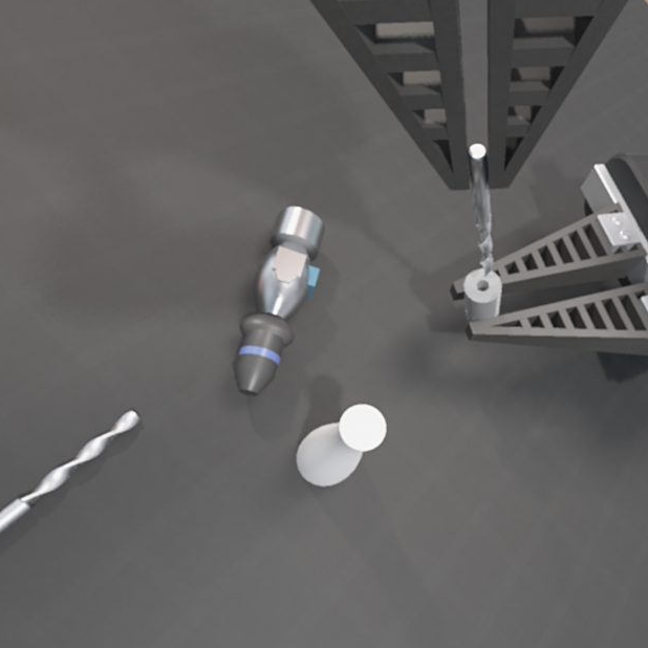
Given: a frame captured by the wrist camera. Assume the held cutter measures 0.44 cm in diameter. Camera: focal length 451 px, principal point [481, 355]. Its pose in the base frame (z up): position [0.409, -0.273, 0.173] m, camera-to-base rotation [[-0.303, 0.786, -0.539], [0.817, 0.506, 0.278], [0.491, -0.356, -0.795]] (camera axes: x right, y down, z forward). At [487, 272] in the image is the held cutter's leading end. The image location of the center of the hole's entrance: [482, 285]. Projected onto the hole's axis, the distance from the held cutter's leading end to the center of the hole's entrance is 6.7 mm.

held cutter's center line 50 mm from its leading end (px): [479, 174]
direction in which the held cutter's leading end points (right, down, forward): [0.05, 0.29, 0.96]
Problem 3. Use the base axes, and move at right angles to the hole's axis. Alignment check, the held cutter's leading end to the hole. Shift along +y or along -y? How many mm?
-y, 1 mm
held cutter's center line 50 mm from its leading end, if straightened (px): [492, 168]
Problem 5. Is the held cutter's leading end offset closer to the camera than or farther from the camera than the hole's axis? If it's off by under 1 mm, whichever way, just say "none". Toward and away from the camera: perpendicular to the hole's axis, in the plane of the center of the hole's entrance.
farther
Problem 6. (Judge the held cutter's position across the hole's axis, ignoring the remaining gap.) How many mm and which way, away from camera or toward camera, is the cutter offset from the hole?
2 mm away from the camera.
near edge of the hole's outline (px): [482, 291]
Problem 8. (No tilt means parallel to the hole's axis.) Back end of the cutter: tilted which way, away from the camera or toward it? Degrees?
Toward the camera, 2°
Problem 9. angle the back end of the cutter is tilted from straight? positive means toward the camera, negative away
+2°
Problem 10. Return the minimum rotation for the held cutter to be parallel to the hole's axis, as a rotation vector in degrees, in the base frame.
[-3, -3, -1]
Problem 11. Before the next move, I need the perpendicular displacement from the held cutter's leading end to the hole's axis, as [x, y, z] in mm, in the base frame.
[1.9, -0.6, -0.8]
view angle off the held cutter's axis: 27°
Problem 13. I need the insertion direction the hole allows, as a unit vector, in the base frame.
[-0.25, 0.42, -0.87]
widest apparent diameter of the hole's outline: 13 px
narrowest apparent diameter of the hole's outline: 11 px
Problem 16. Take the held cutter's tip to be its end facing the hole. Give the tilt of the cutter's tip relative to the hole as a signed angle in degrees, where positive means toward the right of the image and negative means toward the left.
+4°
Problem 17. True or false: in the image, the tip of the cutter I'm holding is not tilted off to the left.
True
